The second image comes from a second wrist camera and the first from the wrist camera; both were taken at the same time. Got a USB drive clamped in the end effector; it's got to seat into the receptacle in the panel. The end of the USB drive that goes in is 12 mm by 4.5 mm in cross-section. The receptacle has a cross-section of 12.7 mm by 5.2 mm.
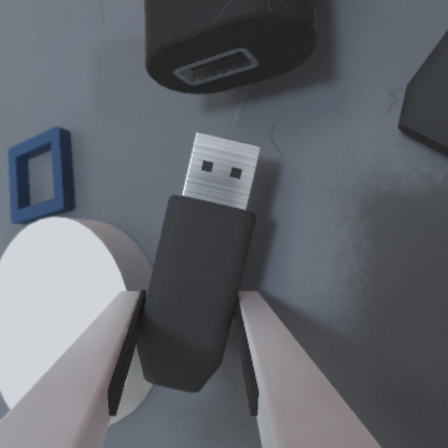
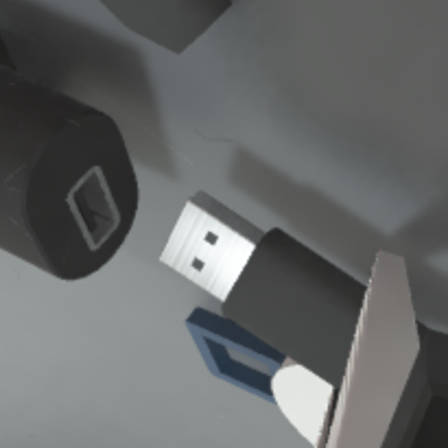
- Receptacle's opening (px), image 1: (215, 68)
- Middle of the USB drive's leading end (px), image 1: (228, 140)
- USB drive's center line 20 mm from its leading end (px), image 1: (203, 245)
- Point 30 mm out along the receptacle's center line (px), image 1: (219, 234)
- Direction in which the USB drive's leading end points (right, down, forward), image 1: [0.22, -0.97, -0.04]
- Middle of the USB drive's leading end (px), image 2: (179, 224)
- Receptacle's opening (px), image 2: (95, 209)
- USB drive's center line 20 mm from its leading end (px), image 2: (291, 298)
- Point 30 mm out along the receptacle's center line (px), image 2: (266, 293)
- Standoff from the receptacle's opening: 12 mm
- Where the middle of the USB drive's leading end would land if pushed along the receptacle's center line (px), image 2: (110, 191)
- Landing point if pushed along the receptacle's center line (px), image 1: (226, 76)
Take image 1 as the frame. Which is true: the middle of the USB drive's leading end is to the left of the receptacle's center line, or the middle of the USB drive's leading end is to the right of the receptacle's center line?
Right
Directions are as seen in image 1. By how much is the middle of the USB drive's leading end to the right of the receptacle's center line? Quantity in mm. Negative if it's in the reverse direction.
2
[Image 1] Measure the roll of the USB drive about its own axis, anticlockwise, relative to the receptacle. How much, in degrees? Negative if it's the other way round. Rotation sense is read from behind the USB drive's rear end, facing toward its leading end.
-31
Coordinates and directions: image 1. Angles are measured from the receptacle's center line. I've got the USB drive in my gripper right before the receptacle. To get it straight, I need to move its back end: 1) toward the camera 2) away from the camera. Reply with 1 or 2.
1
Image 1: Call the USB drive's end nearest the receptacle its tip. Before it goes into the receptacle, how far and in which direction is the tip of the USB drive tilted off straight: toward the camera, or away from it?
7° toward the camera
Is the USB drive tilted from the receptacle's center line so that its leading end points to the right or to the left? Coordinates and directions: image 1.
Right
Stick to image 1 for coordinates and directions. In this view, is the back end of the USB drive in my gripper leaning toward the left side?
Yes
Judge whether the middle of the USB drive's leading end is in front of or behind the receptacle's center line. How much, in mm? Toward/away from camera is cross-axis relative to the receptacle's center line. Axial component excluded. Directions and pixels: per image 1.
3 mm behind
